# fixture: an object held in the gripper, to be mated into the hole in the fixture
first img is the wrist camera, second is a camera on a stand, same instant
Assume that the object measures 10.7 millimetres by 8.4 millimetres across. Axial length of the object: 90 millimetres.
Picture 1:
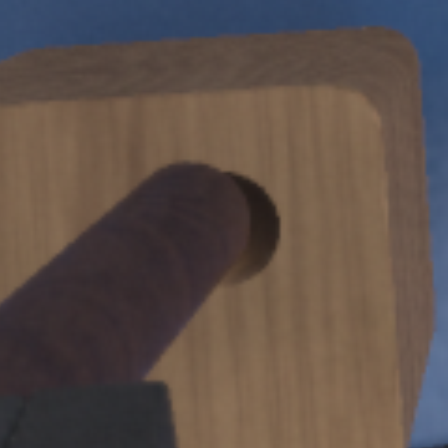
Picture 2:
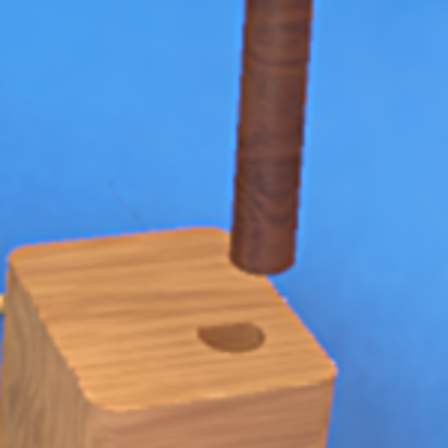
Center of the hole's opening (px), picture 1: (222, 229)
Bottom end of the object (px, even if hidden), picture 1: (191, 219)
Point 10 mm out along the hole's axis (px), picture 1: (200, 256)
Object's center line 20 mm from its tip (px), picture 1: (123, 290)
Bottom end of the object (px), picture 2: (262, 262)
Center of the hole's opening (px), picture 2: (231, 334)
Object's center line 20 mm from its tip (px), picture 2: (269, 148)
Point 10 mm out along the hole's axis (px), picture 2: (236, 280)
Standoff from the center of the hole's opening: 12.9 mm
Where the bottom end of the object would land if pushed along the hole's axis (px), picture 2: (254, 332)
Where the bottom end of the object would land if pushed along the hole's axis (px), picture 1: (220, 187)
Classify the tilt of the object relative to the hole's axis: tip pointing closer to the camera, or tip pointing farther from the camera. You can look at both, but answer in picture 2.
Closer
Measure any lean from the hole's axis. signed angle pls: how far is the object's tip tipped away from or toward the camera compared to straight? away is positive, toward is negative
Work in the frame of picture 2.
-2°
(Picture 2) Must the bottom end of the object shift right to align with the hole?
No
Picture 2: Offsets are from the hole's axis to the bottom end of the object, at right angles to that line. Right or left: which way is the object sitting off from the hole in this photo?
right
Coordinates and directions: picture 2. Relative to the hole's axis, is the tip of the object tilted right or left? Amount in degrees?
3° right
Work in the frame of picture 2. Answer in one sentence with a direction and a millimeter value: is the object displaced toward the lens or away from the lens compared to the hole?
It is displaced 1.6 mm away from the lens.
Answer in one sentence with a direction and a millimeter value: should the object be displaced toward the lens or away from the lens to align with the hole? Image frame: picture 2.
It should be displaced 1.6 mm toward the lens.
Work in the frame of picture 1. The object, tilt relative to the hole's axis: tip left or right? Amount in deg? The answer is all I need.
2° right
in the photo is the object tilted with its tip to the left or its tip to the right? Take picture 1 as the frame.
right
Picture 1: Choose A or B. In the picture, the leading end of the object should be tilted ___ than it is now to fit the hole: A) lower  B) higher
A
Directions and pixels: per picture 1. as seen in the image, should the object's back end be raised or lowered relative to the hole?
it should be raised.
